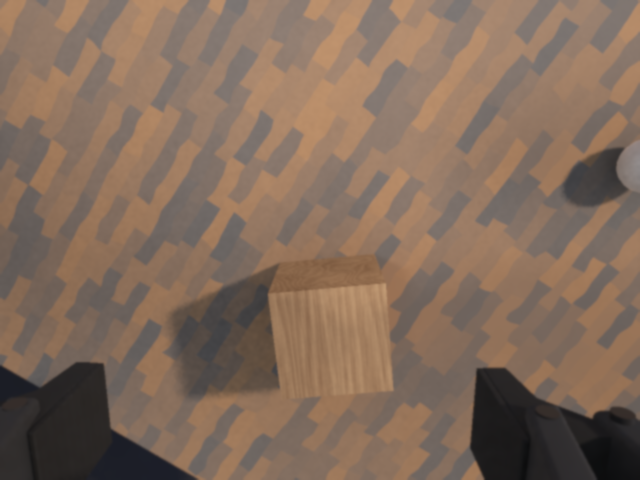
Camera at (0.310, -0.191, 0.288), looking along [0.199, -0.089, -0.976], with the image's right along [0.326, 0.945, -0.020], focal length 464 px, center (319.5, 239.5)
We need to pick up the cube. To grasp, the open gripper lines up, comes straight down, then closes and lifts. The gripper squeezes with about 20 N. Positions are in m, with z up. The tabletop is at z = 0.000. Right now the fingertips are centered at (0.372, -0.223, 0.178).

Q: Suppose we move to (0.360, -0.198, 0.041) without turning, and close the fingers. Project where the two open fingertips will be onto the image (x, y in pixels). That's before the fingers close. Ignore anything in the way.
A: (258, 230) and (435, 231)

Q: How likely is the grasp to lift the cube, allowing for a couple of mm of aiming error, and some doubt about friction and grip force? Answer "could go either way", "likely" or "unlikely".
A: unlikely
